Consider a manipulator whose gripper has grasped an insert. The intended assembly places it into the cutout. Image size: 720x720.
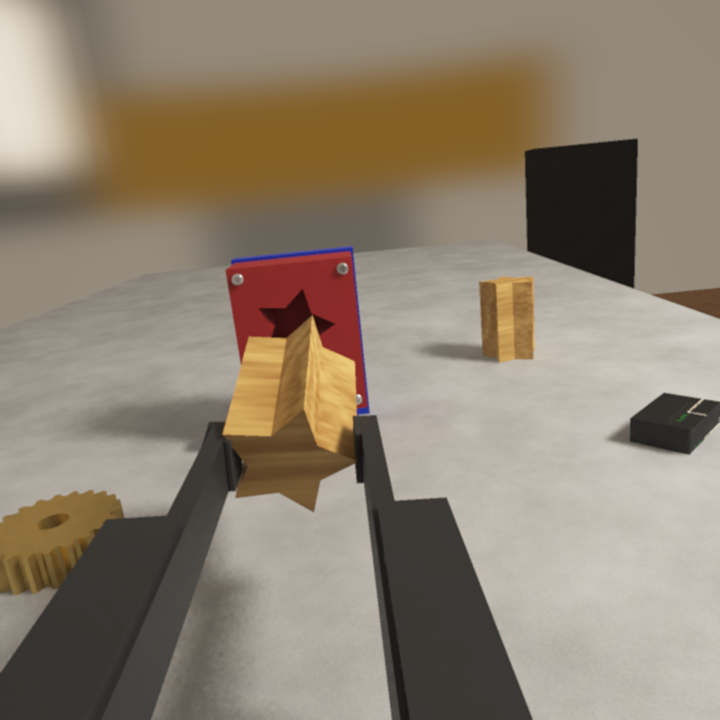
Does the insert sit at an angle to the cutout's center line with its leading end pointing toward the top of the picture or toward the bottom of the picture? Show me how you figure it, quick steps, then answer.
Leading end at (298, 363)
50 mm back along its center line: (289, 448)
If it were straight, that would be at (290, 409)
The difference has a component of 42.2 px toward the bottom of the picture
At about 3.06 px/mm, that's 42.2 / 3.06 = 13.8 mm
Its rear end leans asin(13.8 / 50) = 16° that way, so its leading end points toward the top of the picture
So: Up
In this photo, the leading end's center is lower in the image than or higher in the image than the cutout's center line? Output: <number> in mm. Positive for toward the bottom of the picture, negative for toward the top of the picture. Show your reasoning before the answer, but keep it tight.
Leading end at (298, 363), cutout at (295, 328)
Gap along the axis ≈ 89.3 mm
Pushed straight in, it lands at (307, 317)
Its miss has a component of 10.5 px toward the top of the picture
Scale that way ≈ 1.86 px/mm
Offset = 10.5 / 1.86 = 5.6 mm
So: -5.6
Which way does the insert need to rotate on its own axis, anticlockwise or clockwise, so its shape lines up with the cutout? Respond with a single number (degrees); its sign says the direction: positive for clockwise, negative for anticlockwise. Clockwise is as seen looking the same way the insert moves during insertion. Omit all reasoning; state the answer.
-4
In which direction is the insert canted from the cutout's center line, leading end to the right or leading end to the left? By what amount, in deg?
1 degree right
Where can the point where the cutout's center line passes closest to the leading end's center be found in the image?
(281, 378)
